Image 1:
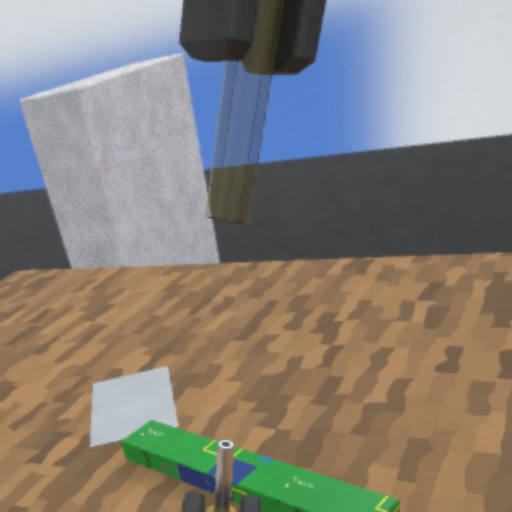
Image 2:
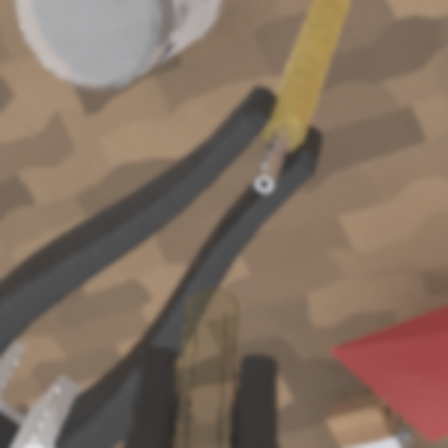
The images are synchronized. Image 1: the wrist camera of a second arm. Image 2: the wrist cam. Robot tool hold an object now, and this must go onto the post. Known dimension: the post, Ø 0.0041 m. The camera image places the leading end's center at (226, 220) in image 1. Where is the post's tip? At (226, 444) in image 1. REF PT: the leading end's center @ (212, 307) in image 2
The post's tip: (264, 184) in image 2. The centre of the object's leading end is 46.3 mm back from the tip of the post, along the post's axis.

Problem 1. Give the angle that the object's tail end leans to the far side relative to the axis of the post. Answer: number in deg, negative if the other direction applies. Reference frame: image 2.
-7
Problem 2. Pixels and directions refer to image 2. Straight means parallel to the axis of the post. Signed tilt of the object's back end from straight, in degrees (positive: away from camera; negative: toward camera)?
-7°
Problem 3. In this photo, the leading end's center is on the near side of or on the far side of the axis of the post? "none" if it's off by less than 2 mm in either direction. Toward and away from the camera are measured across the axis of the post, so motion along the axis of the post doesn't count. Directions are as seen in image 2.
near side
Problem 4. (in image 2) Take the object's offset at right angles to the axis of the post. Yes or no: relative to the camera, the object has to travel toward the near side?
No
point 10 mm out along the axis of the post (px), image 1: (228, 404)
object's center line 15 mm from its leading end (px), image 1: (240, 127)
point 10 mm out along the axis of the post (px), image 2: (253, 212)
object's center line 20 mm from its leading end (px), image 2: (206, 385)
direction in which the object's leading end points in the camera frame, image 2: [0.07, -0.55, 0.83]
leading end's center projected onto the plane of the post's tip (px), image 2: (267, 161)
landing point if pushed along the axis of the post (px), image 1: (215, 433)
